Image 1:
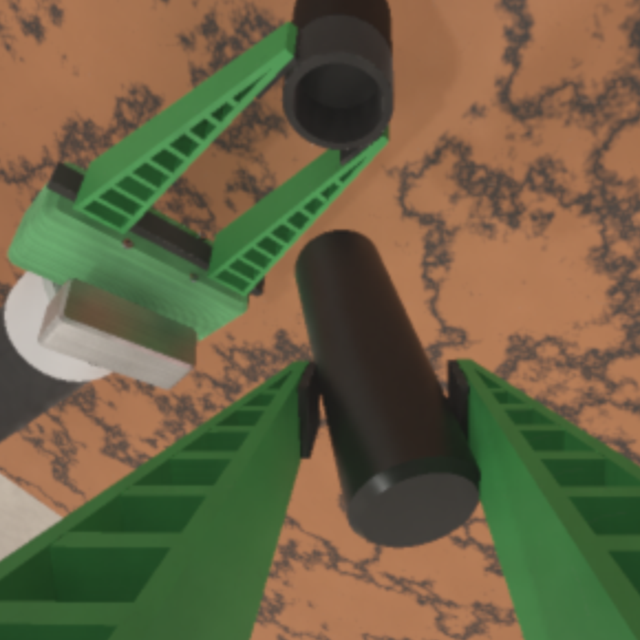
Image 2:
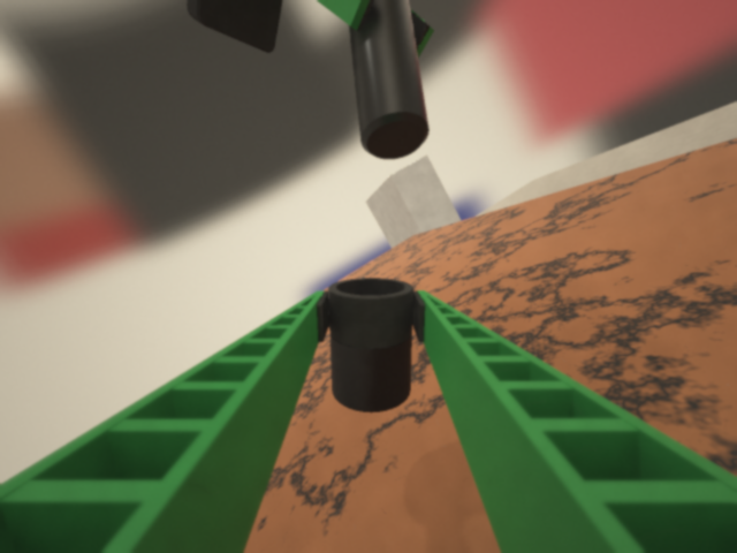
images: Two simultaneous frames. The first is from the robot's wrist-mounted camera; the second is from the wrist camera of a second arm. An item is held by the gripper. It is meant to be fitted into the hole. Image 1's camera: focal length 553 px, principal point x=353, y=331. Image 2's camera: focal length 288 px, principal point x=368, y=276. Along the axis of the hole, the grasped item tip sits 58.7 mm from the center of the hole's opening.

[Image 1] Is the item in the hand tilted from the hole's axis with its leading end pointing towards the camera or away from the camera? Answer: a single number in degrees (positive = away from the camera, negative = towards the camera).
+21
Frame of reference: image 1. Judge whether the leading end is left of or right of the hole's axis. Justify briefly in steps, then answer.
Leading end at x=336, y=265, hole at x=338, y=105
Gap along the axis ≈ 58.7 mm
Pushed straight in, it lands at x=342, y=136
Its miss has a component of 5.2 px right
Scale that way ≈ 2.86 px/mm
Offset = 5.2 / 2.86 = 1.8 mm
Answer: right
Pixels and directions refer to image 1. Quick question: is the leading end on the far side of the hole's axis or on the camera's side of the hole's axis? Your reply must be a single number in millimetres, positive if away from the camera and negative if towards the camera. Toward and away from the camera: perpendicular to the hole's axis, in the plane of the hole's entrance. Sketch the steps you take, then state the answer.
Image 1: leading end at x=336, y=265, hole at x=338, y=105
Image 2: leading end at x=395, y=142, hole at x=370, y=286
Let g be the gap along the axis, d the offset away from image 1's camera, and s the offset to the right in image 1
s ≈ 1.8 mm
In image 1 it looks 44.8 mm out along the axis: 0.59 g + 0.8 d - 0.01 s = 44.8
In image 2 it looks 55.1 mm out along the axis: 0.97 g - 0.18 d + 0.16 s = 55.1
Solving: g = 58.8 mm, d = 12.6 mm
Answer: +12.6
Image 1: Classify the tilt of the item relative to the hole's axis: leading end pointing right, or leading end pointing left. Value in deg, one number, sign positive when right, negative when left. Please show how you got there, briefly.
Leading end at x=336, y=265
50 mm back along its center line: x=373, y=375
If it were straight, that would be at x=330, y=419
The difference has a component of 38.8 px right
At about 4.07 px/mm, that's 38.8 / 4.07 = 9.5 mm
Its rear end leans asin(9.5 / 50) = 11° that way, so its leading end points left
Answer: -11
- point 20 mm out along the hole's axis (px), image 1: x=336, y=145
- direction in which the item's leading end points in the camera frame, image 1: [-0.20, -0.61, 0.77]
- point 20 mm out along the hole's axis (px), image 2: x=370, y=241
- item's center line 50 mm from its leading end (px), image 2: x=381, y=36
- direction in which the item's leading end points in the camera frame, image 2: [0.10, 0.98, -0.19]
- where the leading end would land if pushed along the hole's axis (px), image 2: x=393, y=290
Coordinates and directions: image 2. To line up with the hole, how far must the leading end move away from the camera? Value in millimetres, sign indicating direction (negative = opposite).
+7.6
